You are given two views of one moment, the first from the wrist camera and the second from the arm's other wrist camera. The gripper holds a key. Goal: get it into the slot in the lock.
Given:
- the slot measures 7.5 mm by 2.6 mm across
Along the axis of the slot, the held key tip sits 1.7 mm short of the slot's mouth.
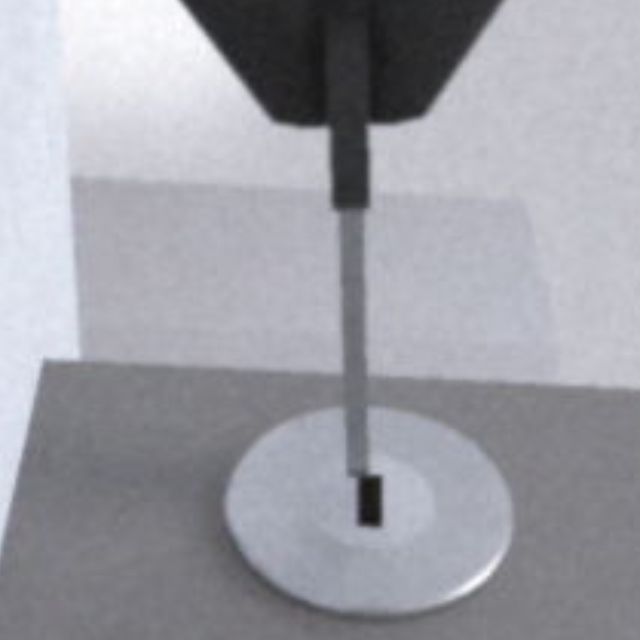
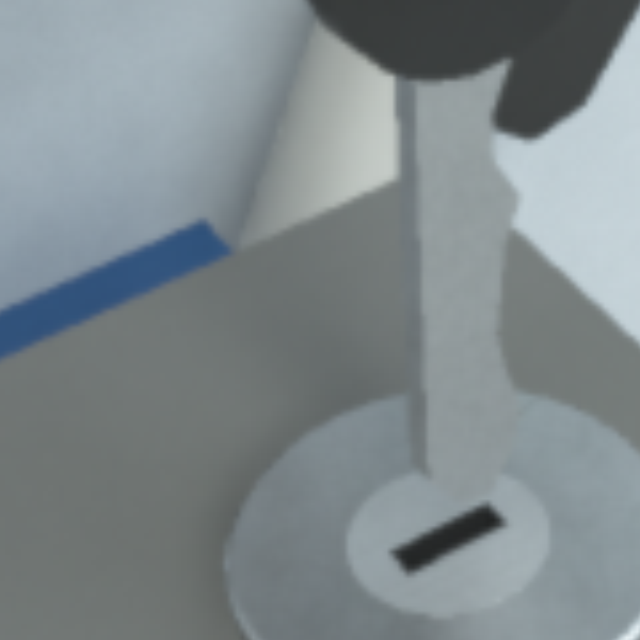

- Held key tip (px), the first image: x=357, y=470
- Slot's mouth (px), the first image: x=369, y=500
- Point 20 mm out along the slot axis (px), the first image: x=386, y=344
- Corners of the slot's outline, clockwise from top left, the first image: x=357, y=474, x=382, y=475, x=382, y=528, x=357, y=527
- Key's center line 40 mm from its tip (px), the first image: x=347, y=80
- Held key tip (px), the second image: x=468, y=491
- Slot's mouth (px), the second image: x=448, y=538
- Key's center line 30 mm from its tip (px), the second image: x=459, y=56
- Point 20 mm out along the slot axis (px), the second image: x=419, y=298
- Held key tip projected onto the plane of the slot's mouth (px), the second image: x=469, y=509
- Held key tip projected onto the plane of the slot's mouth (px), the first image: x=356, y=482
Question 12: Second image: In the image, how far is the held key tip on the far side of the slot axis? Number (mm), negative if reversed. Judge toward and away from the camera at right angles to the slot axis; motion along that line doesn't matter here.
2.3
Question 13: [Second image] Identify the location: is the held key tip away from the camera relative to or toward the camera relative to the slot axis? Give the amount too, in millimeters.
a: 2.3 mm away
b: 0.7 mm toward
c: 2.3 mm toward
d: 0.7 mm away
a
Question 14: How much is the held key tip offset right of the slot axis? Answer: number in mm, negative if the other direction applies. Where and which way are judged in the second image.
1.6
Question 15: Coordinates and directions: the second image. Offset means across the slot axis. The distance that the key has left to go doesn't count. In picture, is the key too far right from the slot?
Yes
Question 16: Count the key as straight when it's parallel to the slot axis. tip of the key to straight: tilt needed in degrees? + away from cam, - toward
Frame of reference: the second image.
+8°
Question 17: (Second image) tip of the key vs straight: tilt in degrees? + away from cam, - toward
-8°
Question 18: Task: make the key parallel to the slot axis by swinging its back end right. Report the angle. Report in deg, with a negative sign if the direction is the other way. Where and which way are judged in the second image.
-4
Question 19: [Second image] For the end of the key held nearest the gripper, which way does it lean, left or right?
right
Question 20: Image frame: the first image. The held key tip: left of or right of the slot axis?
Left
